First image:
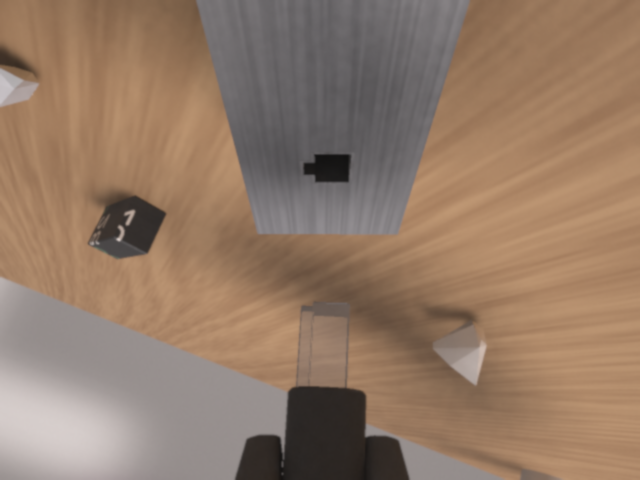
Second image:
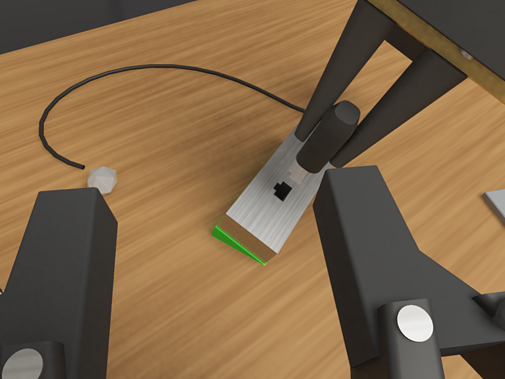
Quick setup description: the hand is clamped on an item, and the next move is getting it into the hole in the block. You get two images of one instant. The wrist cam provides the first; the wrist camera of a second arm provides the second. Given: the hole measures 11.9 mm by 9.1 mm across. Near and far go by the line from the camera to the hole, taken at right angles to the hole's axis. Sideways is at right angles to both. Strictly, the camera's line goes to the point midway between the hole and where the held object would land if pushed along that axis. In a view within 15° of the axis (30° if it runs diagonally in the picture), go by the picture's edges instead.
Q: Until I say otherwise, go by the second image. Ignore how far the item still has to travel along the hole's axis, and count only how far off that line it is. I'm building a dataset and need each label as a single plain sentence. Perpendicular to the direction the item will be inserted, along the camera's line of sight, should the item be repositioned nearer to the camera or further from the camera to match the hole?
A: It should be repositioned further from the camera.
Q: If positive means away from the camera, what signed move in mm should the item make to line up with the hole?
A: +5.2 mm
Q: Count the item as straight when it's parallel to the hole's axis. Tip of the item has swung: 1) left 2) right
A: 2
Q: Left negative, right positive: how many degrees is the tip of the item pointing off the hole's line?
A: 2°
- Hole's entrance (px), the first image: (332, 168)
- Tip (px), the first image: (330, 309)
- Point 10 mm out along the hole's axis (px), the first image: (332, 216)
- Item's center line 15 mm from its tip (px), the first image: (327, 392)
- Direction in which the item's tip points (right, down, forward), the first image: [0.05, -0.94, 0.34]
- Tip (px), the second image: (299, 174)
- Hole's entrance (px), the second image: (283, 191)
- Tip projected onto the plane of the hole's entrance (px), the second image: (278, 197)
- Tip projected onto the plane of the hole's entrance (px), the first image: (331, 180)
